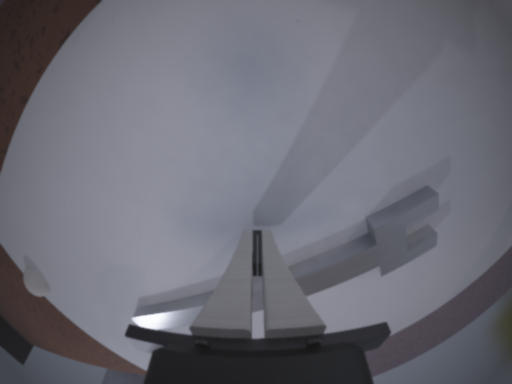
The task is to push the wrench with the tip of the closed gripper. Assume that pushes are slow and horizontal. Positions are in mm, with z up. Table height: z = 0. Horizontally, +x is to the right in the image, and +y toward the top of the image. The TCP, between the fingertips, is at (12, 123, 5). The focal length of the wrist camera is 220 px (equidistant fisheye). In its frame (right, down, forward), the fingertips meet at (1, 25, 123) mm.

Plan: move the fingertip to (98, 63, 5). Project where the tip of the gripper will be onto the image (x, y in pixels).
(364, 291)

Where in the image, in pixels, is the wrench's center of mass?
(280, 287)

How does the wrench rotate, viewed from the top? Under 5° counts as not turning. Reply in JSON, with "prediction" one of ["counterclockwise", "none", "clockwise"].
{"prediction": "clockwise"}
